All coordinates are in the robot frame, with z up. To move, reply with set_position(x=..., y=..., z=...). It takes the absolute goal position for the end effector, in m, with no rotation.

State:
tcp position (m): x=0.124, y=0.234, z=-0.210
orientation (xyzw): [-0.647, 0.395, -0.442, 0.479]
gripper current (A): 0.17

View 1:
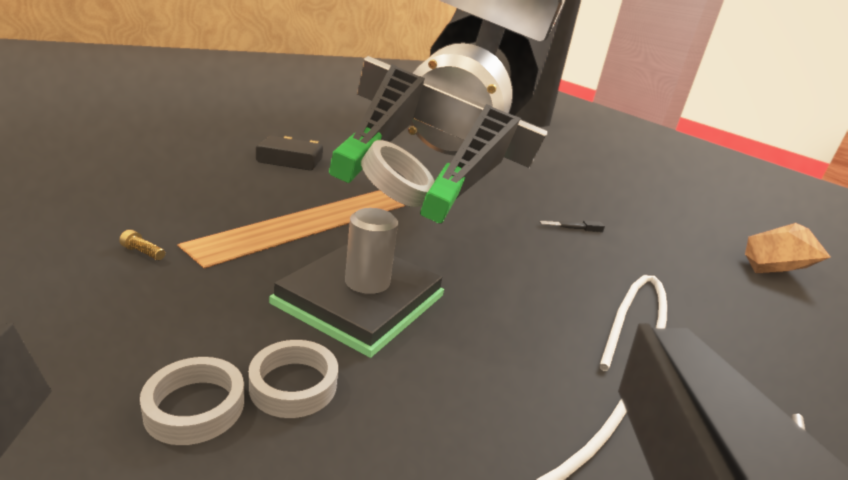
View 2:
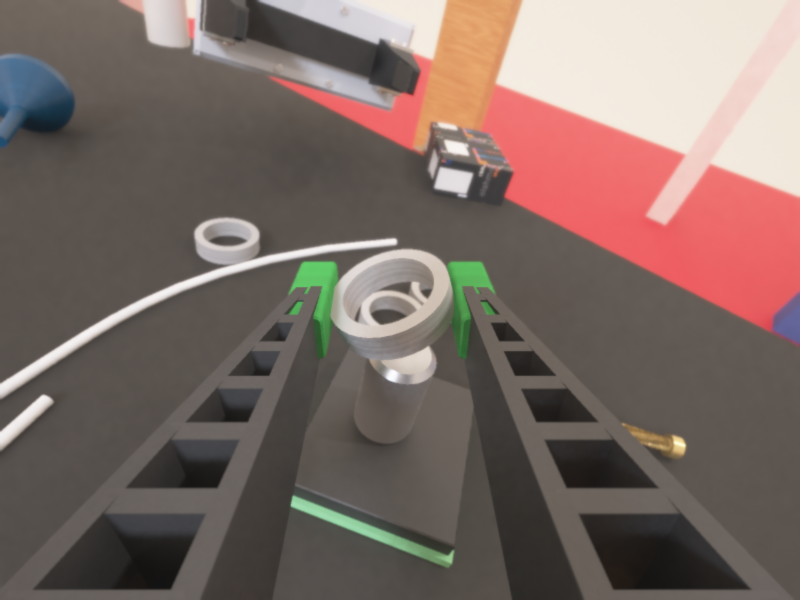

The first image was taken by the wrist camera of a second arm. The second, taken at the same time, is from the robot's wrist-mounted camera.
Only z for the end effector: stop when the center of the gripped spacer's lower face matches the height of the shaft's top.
set_position(x=0.124, y=0.234, z=-0.227)
